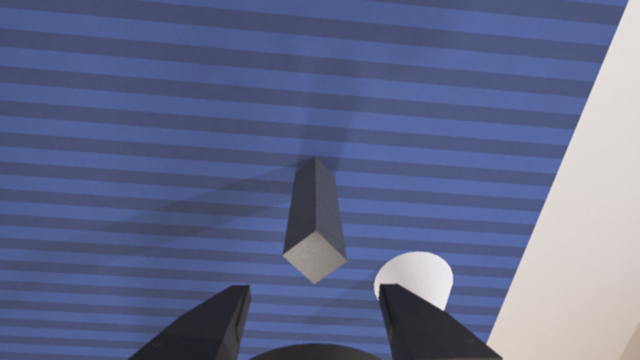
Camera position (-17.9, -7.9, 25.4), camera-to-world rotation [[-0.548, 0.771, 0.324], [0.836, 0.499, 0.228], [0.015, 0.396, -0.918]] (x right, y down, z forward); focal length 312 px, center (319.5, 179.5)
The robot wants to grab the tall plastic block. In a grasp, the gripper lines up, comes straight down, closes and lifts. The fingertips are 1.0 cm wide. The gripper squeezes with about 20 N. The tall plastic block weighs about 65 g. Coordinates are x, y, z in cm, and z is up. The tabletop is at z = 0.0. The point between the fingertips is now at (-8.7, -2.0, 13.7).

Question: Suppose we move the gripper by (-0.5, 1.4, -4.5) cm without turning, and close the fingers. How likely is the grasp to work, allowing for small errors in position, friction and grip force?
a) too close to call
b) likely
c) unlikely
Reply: c

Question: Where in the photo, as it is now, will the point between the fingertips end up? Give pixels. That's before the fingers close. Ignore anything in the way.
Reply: (338, 243)

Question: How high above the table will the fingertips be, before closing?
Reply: 9.2 cm

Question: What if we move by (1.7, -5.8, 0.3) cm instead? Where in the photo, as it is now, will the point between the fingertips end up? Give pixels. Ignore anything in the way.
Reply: (187, 266)

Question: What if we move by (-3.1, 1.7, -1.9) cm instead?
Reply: (374, 240)

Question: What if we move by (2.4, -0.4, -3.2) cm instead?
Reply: (287, 275)

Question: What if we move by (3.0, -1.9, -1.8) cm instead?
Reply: (256, 288)
